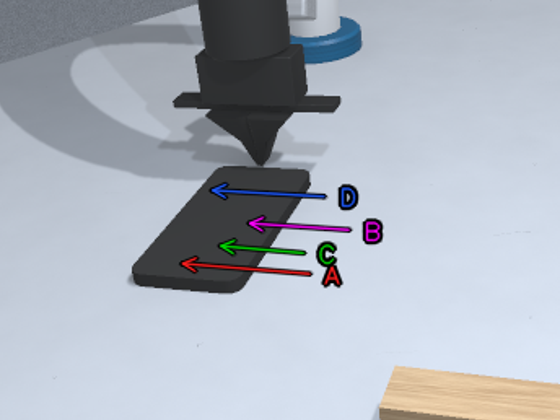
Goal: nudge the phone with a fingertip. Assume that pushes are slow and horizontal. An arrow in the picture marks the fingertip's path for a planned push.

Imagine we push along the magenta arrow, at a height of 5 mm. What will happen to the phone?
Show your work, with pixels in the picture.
The push goes from (349, 229) to (249, 223).
In the picture, it goes mostly left.
The center of mass is at (228, 223).
The push's line passes through the center of mass.
Pushing left, through the center of mass, slides it with almost no turn.
Answer: It slides along with almost no turn.
